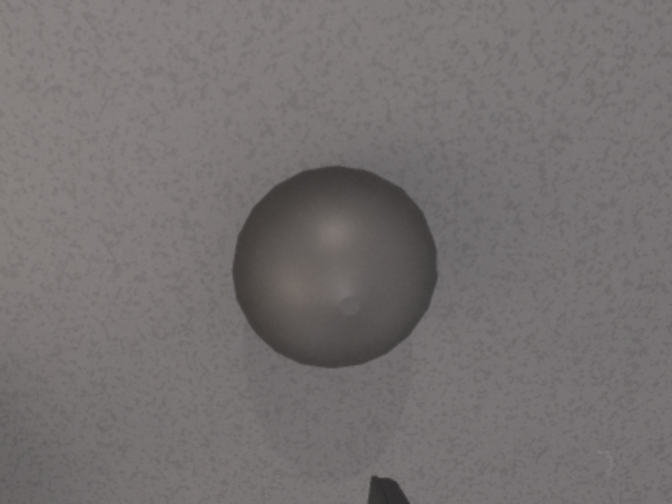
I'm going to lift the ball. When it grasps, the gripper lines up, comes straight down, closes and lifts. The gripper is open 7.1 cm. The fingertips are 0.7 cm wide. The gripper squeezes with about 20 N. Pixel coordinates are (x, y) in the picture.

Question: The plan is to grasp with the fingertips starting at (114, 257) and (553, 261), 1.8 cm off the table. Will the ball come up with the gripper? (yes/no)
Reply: yes
